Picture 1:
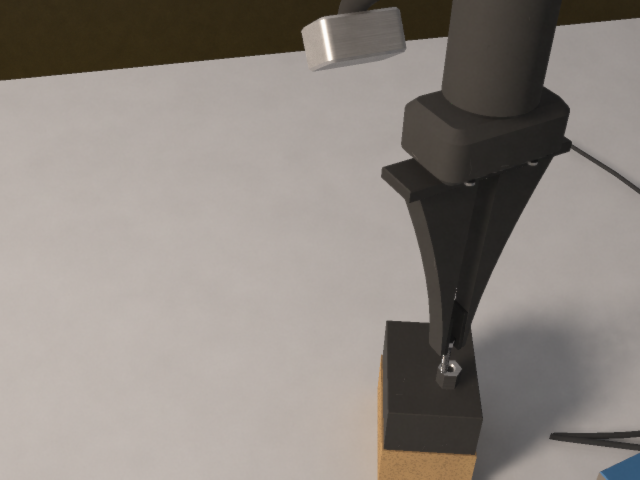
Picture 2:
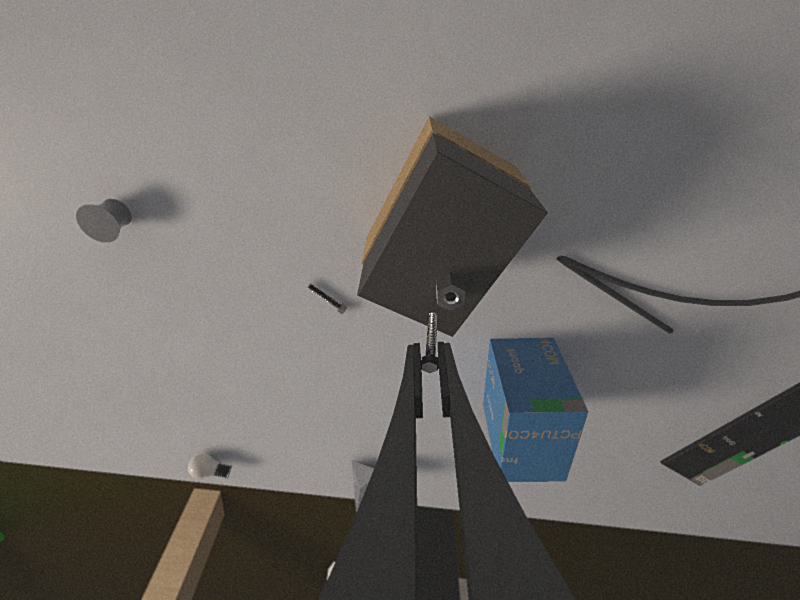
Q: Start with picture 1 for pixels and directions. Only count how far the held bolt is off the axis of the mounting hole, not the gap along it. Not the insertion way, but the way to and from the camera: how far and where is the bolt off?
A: 9 mm too close to the camera
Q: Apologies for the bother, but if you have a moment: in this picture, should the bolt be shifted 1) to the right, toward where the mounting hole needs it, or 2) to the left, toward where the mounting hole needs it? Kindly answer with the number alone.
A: 1
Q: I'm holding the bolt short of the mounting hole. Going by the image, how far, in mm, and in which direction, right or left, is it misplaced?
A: 3 mm, left
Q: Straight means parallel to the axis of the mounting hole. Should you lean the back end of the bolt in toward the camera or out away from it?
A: away
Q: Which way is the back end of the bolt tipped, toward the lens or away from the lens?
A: Toward the lens
